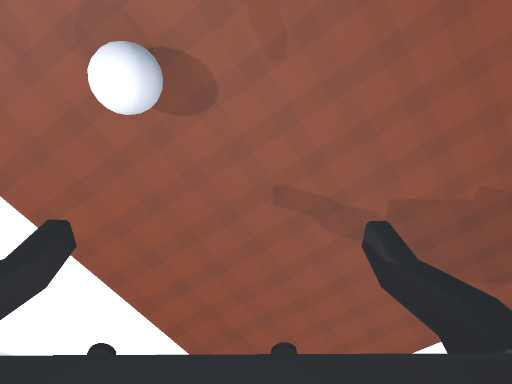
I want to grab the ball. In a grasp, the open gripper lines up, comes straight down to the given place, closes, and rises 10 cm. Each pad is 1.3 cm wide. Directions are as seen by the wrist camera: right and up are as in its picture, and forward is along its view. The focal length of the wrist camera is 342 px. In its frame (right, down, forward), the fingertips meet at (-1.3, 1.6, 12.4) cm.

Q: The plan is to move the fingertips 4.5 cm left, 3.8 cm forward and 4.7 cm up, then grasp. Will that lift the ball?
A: No
